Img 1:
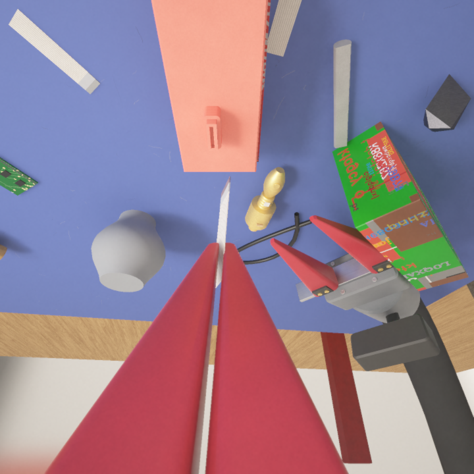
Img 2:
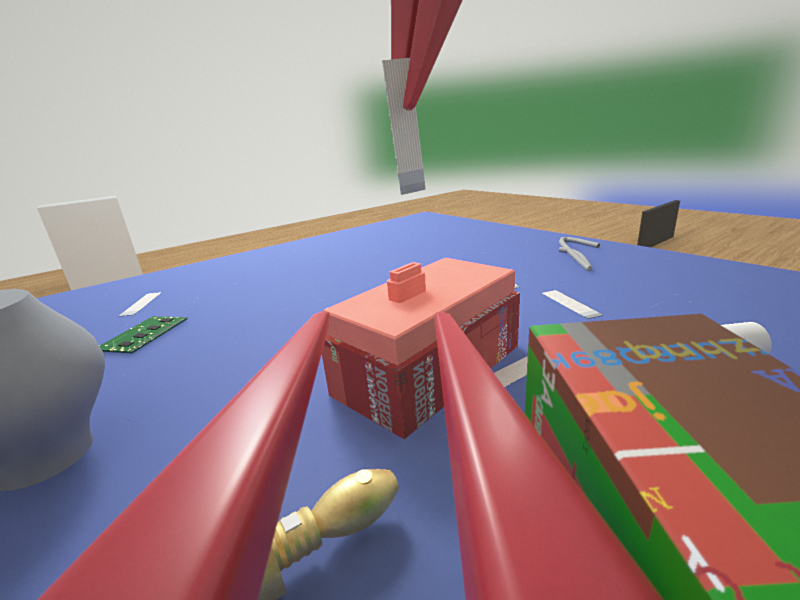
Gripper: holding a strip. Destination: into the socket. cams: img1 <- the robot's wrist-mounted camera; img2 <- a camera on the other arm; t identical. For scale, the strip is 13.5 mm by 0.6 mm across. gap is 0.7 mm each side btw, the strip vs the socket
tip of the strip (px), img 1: (225, 185)
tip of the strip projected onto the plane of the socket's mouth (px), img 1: (227, 138)
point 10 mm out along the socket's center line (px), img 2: (404, 249)
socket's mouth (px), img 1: (212, 138)
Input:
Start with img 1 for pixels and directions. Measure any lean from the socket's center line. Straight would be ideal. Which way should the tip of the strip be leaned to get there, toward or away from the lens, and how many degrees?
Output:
Away from the lens, 3°
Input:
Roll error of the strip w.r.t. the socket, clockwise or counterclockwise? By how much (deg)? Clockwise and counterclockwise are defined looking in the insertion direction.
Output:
clockwise, 21 degrees
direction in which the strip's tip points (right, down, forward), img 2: [0.14, 0.91, 0.40]
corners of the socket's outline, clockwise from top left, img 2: (394, 271), (413, 263), (416, 264), (397, 271)
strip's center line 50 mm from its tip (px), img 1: (218, 271)
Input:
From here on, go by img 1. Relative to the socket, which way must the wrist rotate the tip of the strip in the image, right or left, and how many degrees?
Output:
Left, 2 degrees
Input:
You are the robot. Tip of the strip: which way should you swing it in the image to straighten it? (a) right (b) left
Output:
b
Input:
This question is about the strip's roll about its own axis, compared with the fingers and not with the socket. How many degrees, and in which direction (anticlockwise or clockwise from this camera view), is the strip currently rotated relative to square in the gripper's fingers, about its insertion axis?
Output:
21°, clockwise
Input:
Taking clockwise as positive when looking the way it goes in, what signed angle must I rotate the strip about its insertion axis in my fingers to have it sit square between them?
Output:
-21°
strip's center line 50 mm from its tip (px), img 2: (398, 76)
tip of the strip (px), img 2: (413, 192)
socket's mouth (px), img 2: (405, 267)
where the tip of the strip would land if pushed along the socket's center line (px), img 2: (418, 270)
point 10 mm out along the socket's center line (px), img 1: (211, 148)
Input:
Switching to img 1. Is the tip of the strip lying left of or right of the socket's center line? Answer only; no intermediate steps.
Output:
right
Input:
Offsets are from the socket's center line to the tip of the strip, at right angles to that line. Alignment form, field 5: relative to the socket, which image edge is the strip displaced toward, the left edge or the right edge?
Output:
Right edge
